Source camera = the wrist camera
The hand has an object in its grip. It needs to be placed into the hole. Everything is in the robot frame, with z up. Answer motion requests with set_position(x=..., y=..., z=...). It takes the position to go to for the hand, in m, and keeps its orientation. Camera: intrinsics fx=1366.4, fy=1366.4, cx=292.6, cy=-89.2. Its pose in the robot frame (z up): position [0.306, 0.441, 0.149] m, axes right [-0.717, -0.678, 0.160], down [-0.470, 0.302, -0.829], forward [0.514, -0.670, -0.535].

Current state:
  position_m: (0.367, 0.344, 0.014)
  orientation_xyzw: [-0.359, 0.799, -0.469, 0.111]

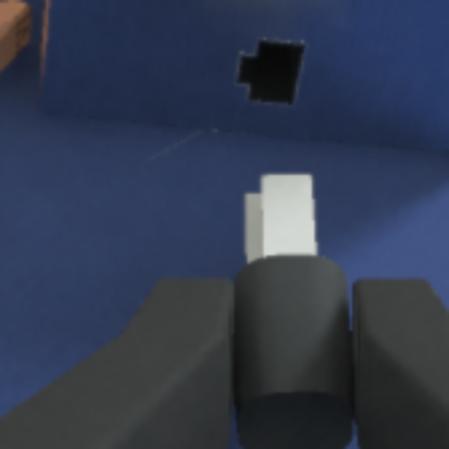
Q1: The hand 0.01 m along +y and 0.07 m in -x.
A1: set_position(x=0.297, y=0.354, z=0.014)
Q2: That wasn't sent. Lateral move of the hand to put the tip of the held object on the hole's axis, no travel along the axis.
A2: set_position(x=0.368, y=0.345, z=0.014)
